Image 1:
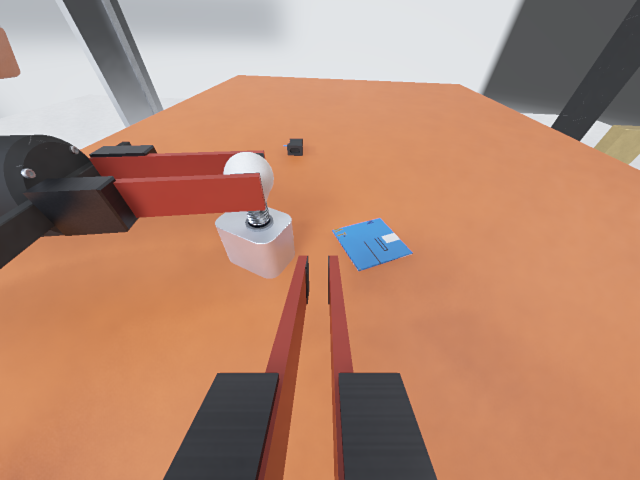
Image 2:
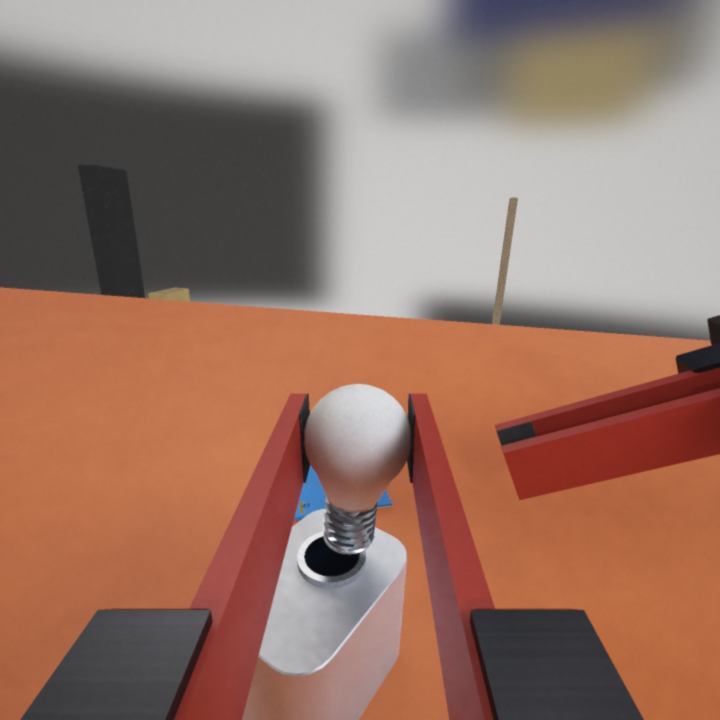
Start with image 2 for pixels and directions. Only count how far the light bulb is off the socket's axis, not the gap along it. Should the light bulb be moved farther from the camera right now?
No

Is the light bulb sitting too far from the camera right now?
Yes

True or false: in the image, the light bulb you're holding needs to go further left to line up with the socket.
True

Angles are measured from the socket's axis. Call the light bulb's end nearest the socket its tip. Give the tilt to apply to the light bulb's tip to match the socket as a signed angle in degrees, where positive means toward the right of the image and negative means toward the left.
+4°

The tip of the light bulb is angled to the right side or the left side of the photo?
It is angled to the left side.
